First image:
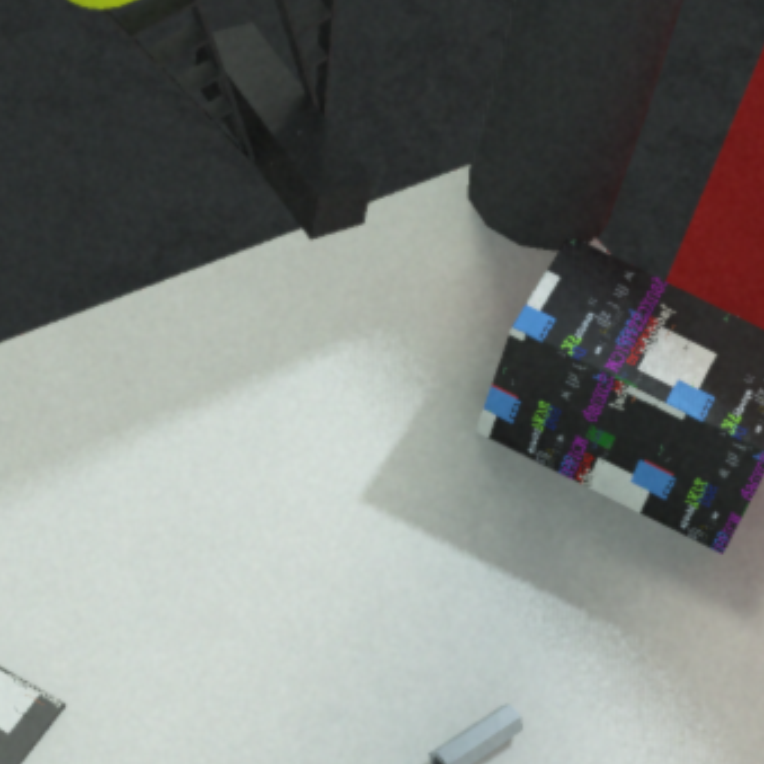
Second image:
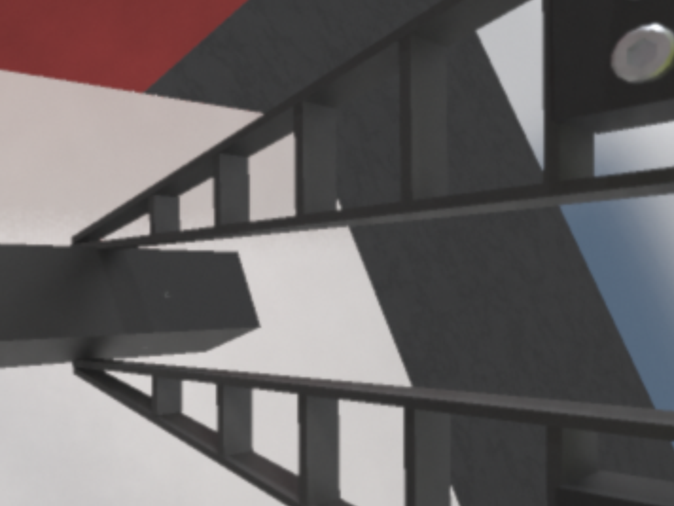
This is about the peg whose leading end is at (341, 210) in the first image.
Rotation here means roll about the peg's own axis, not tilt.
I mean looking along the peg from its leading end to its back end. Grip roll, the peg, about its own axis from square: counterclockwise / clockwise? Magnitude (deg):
Clockwise, 20.6 deg
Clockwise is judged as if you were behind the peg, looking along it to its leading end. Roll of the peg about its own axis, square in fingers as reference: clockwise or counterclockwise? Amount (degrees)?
Counterclockwise, 20.6 deg
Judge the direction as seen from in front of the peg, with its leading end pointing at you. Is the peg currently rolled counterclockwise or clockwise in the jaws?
Clockwise
